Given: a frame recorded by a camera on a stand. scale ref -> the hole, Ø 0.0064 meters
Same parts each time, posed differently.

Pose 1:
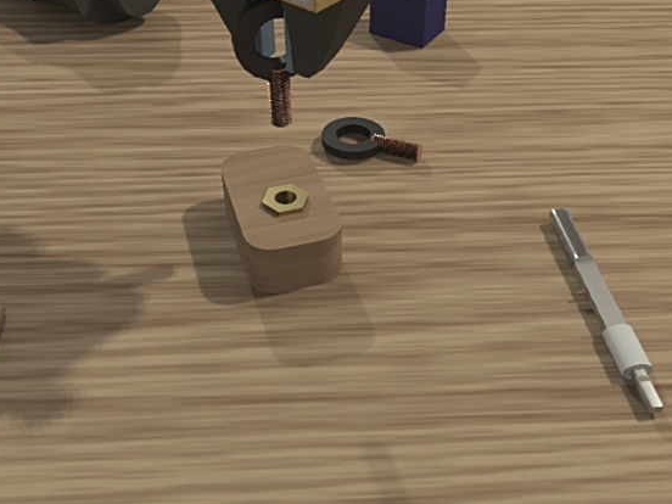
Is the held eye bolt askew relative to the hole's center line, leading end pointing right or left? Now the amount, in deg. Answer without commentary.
0°
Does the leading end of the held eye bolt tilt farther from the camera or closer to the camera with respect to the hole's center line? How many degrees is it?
0°
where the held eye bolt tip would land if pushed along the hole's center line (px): [285, 197]

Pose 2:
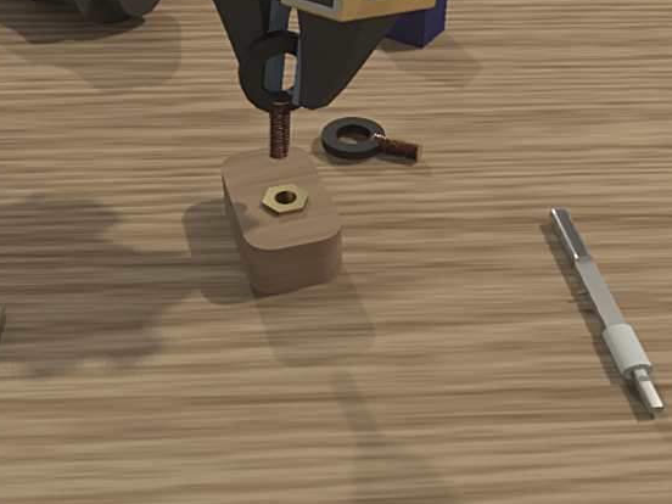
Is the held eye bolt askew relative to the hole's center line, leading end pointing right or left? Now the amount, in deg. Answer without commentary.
4° left
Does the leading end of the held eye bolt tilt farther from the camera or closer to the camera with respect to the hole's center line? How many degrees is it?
5° closer
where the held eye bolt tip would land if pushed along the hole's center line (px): [281, 195]

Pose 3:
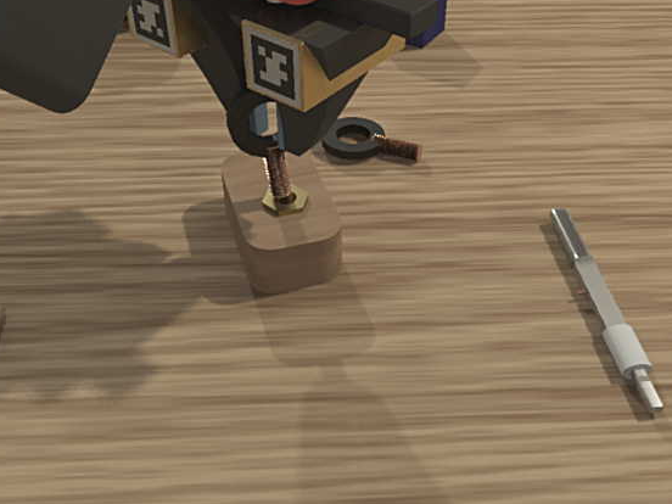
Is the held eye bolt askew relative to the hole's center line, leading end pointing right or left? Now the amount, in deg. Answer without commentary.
5° right
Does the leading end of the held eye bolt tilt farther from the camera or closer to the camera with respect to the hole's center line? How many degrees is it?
1° closer
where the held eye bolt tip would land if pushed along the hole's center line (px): [281, 195]

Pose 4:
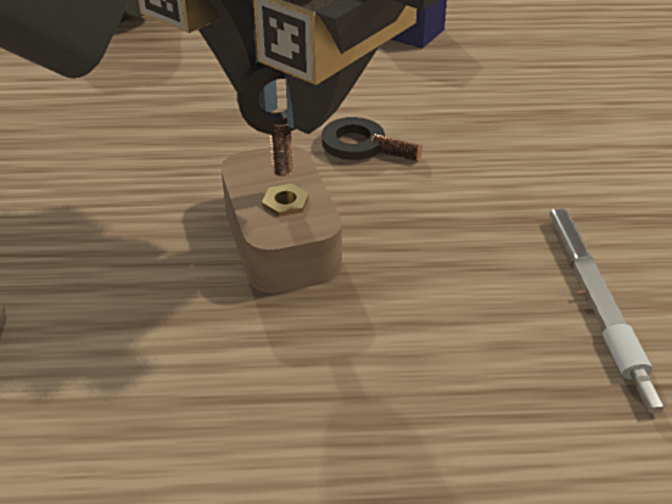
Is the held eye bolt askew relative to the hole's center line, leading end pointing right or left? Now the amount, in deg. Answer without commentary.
0°
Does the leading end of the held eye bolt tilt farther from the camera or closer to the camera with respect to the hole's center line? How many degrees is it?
0°
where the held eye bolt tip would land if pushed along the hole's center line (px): [284, 189]

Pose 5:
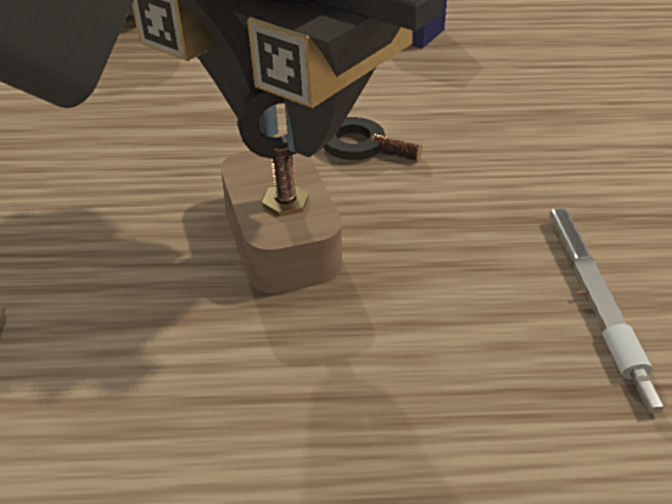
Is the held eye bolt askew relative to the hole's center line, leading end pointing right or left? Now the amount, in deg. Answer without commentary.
2° right
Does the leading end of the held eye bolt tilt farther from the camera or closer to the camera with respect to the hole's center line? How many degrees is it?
2° closer
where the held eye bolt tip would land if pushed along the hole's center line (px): [285, 197]

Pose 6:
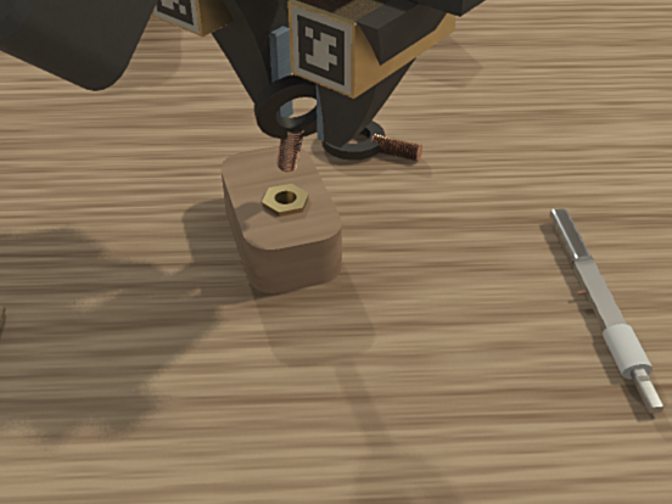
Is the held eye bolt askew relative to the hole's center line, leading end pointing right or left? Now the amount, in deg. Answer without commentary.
8° left
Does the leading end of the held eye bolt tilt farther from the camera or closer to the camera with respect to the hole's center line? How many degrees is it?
19° farther
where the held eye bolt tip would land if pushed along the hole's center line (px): [288, 195]

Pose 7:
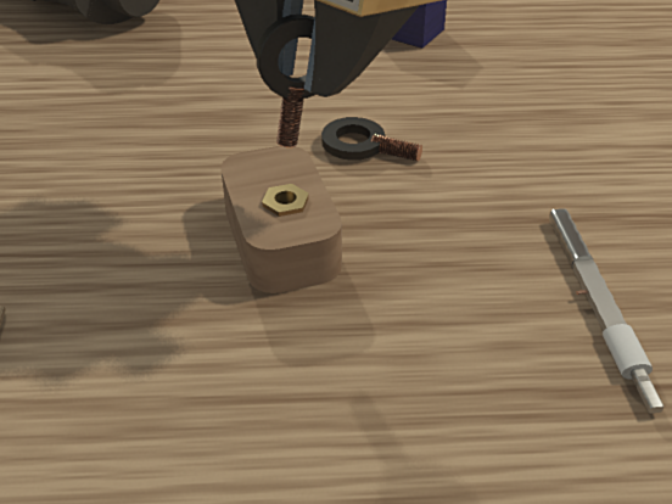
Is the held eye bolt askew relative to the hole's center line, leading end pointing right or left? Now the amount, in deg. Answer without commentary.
10° left
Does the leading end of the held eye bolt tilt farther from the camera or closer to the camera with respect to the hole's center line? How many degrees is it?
9° closer
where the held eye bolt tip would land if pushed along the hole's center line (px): [289, 195]

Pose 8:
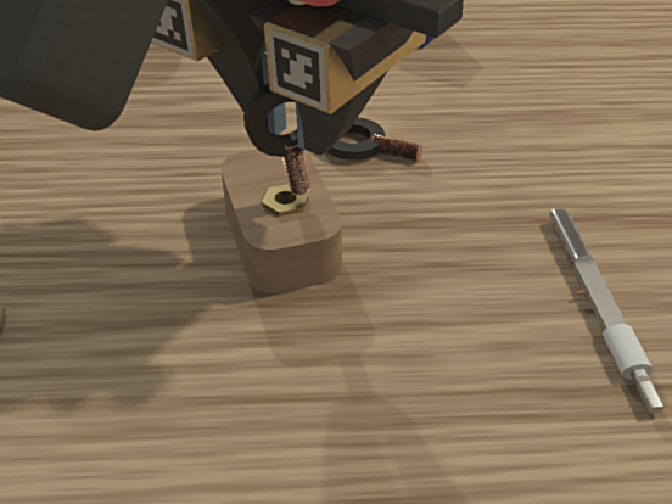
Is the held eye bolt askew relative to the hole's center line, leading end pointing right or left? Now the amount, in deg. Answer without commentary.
7° right
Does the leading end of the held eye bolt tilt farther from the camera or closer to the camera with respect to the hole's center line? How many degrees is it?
3° farther
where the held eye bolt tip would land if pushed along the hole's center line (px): [300, 197]
